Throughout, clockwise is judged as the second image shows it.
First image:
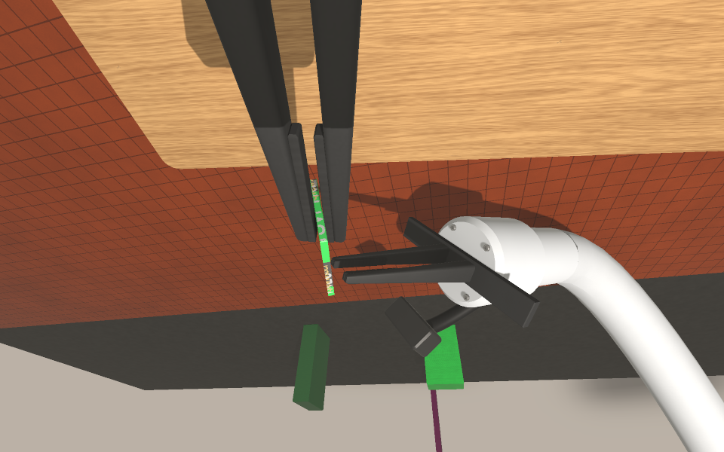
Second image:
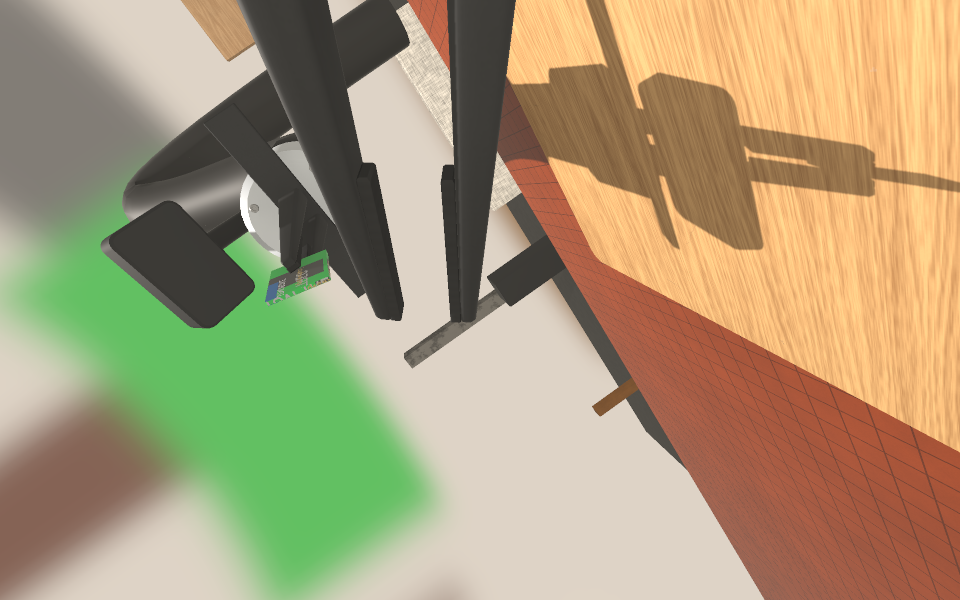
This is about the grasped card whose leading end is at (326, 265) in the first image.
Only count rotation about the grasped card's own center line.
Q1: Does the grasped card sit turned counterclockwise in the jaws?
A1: no

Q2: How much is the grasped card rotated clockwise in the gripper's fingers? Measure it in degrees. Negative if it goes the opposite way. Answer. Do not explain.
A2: 14
